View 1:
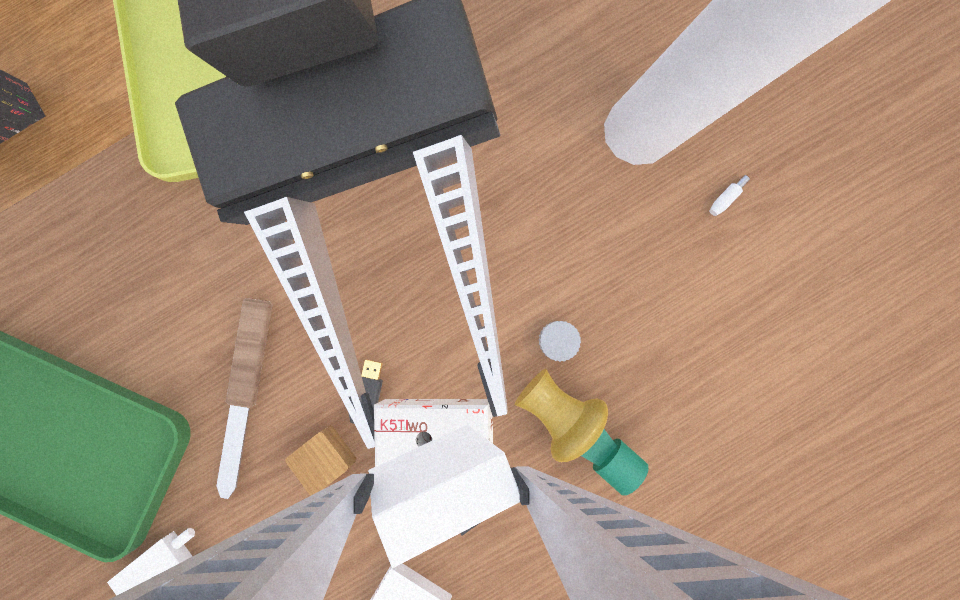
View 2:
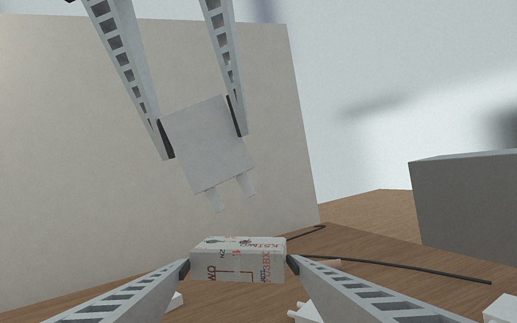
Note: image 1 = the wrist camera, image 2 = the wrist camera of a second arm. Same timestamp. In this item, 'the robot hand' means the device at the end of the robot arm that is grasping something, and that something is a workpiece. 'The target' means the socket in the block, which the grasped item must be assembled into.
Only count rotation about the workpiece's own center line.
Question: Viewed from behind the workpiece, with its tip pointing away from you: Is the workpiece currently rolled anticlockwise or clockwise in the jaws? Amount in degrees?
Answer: anticlockwise, 21°
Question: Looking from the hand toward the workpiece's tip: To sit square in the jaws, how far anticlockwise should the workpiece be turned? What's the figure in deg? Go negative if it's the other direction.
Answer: -21
